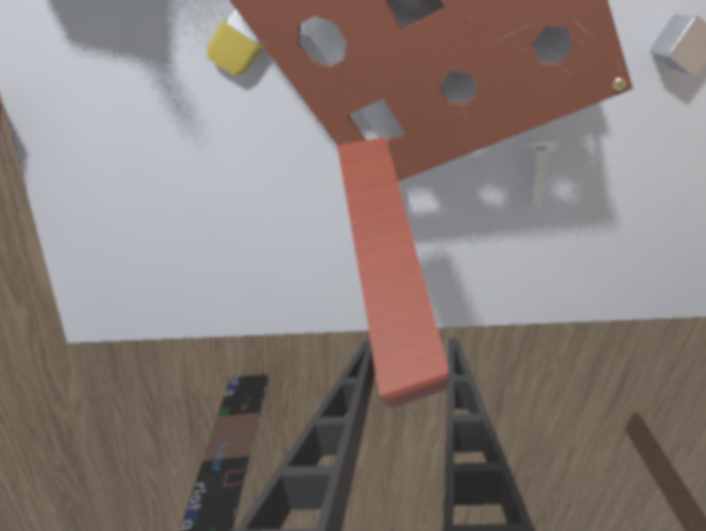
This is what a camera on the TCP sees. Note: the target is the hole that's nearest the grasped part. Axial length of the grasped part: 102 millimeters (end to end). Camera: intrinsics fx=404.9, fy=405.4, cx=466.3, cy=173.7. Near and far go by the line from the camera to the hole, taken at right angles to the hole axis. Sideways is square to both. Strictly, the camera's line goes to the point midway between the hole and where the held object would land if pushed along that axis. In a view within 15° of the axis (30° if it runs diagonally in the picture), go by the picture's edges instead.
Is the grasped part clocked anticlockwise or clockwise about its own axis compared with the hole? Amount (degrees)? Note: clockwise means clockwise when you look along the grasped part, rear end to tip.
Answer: 27° clockwise
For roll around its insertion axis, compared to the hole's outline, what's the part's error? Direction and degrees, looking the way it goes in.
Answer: Clockwise 27°
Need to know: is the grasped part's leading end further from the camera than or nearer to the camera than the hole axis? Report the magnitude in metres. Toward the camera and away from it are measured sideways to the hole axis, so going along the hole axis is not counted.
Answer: 0.002 m further
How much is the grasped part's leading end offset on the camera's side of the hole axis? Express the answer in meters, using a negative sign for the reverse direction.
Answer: -0.002
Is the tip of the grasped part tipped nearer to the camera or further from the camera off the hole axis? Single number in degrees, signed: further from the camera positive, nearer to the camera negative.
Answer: -6
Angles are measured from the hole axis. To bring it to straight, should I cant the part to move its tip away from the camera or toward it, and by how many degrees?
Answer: Tip away from the camera, 6°
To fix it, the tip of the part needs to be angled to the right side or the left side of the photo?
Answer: It needs to be angled to the right side.
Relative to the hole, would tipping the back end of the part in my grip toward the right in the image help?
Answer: No
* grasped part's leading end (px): (364, 154)
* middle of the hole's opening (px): (376, 125)
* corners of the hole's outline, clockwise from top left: (346, 116), (382, 98), (405, 135), (370, 150)
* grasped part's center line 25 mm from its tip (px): (374, 198)
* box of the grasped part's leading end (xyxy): [339, 137, 386, 171]
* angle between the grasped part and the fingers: 34°
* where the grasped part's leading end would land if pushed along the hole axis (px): (377, 130)
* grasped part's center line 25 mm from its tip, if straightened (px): (347, 186)
